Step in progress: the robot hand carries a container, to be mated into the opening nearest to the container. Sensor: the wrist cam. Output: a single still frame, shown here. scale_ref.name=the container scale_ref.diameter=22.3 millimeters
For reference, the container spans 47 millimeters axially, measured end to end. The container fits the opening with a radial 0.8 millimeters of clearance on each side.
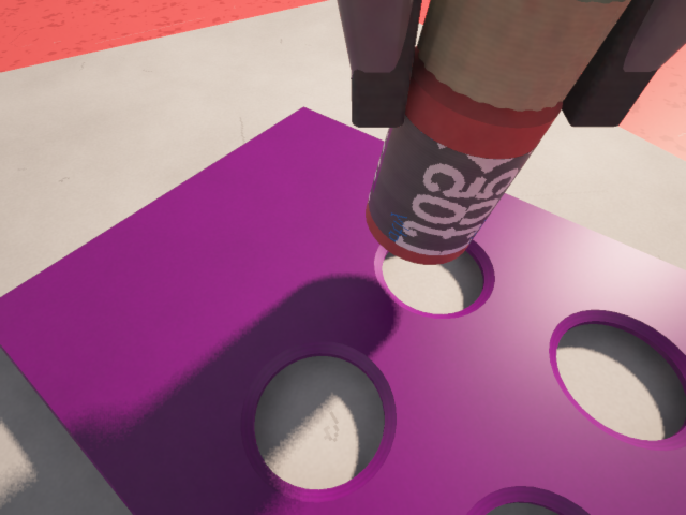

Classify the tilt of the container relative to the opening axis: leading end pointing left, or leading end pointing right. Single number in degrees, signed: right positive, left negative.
-9

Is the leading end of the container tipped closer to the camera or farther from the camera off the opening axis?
farther

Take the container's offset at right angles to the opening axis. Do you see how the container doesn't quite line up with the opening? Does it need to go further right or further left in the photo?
It needs to go further right.

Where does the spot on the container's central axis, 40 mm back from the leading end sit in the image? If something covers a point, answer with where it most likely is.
[509, 26]

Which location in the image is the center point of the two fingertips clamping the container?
[477, 101]

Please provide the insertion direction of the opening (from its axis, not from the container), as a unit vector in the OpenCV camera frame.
[0.00, 0.63, 0.77]

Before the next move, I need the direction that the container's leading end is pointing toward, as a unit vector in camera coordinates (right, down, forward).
[-0.14, 0.57, 0.81]

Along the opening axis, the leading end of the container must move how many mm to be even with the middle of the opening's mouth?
12.7 mm

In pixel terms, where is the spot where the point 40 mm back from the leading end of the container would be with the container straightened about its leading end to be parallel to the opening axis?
[460, 12]

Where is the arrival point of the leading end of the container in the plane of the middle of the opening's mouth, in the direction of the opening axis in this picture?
[407, 263]

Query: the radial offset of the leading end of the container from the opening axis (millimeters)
6.1 mm
